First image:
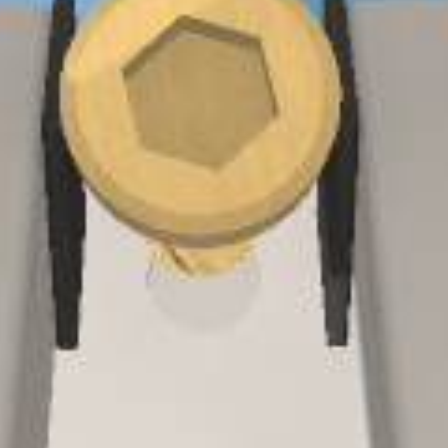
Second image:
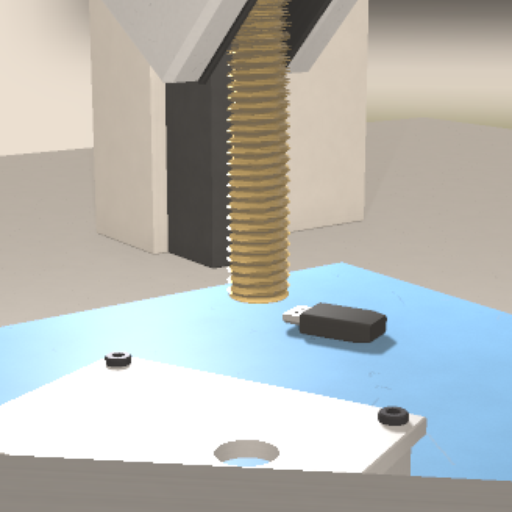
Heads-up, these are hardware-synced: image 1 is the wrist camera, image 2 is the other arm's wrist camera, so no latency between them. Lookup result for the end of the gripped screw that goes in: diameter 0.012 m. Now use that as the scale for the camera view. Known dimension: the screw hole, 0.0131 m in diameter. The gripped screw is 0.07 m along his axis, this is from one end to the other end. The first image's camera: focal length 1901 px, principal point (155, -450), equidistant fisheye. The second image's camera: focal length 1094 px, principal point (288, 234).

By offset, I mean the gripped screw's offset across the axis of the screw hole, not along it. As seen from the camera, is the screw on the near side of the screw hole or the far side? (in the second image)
near
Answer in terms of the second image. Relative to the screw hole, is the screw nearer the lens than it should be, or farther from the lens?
Nearer
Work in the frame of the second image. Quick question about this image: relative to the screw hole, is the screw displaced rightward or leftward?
It's displaced rightward.
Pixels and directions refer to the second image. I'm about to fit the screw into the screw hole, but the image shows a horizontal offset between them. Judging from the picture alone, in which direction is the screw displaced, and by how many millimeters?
Right, 2.3 mm.
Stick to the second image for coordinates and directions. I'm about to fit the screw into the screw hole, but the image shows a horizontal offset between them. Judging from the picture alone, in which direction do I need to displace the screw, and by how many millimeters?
Left, 2.3 mm.
